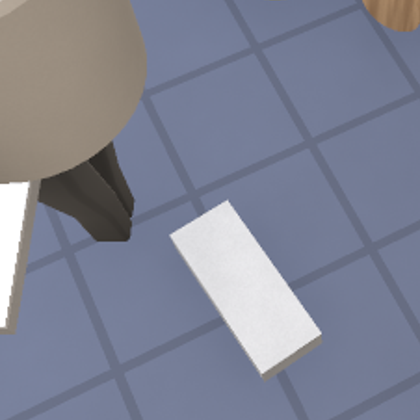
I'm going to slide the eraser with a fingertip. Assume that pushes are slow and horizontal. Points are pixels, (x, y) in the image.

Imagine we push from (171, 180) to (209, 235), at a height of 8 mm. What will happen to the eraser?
It slides along with almost no turn.
